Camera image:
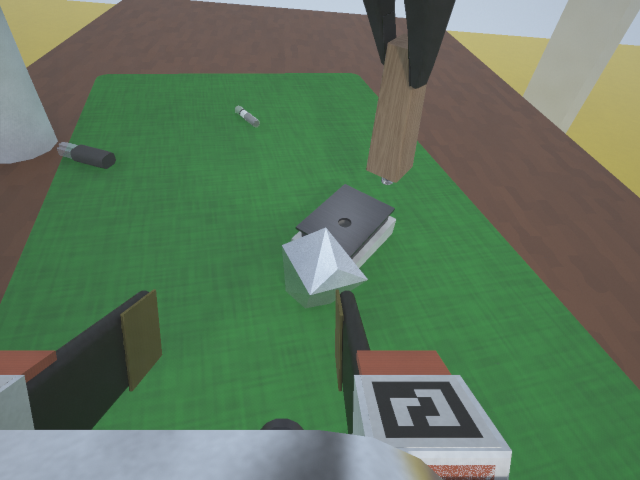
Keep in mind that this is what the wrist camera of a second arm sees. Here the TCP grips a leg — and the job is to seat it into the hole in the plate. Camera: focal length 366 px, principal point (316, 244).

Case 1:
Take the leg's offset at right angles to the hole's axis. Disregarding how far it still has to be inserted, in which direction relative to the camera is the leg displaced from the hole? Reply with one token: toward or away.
away
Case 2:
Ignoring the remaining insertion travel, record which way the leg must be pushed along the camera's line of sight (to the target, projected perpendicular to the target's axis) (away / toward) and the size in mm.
Toward, 19 mm
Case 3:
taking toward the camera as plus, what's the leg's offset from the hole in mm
-19 mm
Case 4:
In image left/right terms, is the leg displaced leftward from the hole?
No
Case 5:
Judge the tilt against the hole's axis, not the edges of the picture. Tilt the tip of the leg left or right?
Left
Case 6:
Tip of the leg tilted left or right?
Right
